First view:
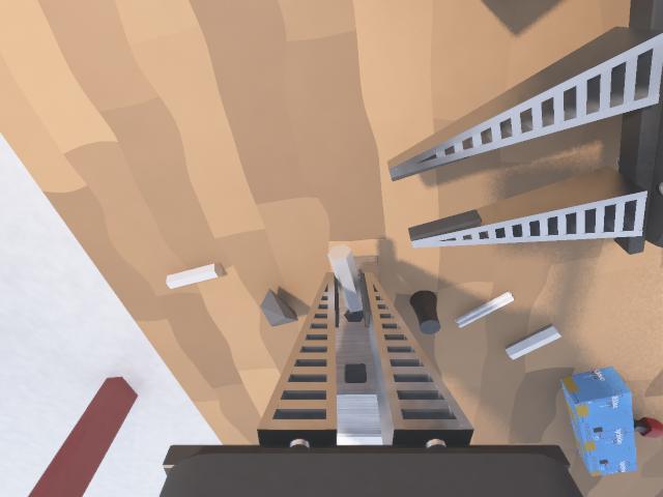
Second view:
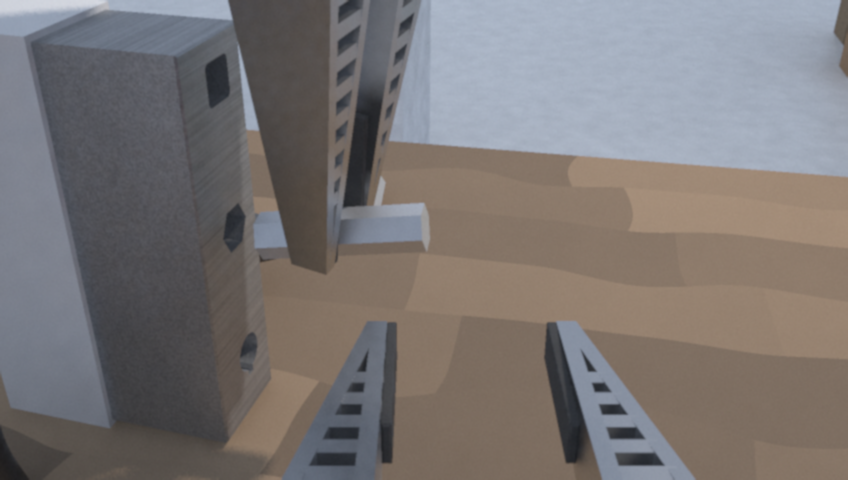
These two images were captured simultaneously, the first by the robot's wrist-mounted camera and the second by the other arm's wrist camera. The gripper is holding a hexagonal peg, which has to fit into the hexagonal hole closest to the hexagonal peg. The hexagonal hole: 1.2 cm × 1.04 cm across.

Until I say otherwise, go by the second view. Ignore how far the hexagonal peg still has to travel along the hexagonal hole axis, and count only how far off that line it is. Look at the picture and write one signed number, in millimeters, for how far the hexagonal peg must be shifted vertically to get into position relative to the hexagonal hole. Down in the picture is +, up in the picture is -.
-1 mm
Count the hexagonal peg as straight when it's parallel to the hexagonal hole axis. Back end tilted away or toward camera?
away
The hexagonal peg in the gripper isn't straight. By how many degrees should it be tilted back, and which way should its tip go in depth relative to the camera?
2°, tip away from the camera
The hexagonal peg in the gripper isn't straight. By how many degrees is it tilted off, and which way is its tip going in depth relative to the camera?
2°, tip toward the camera
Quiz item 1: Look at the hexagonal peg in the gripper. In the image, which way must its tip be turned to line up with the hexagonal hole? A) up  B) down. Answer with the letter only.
A
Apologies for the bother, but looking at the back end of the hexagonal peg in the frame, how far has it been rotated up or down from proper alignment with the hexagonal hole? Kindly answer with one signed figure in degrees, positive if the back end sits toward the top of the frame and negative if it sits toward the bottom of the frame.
+10°
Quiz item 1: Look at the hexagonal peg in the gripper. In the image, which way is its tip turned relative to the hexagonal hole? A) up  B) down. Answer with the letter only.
B
